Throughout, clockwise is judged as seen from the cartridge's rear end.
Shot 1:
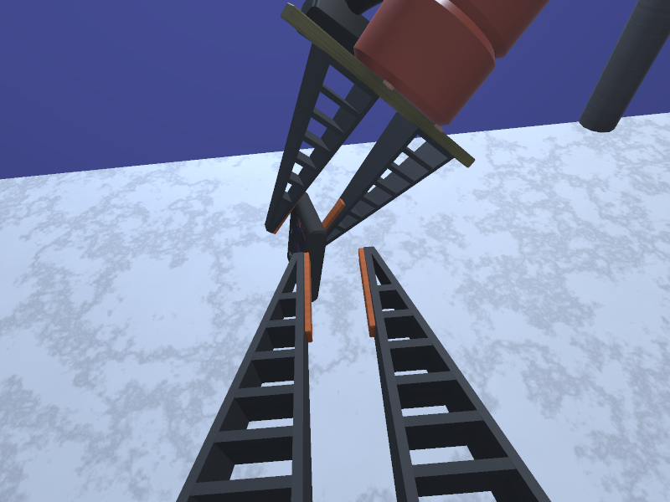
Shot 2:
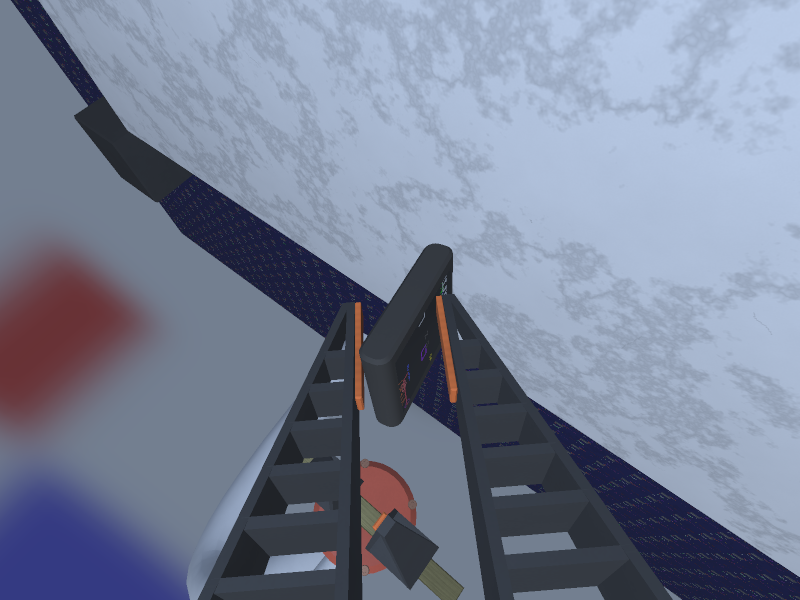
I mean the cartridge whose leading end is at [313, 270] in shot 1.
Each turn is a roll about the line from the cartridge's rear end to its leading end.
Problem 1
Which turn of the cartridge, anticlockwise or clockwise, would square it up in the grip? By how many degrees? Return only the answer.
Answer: Anticlockwise, 30°

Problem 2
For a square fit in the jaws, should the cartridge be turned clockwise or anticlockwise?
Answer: Anticlockwise
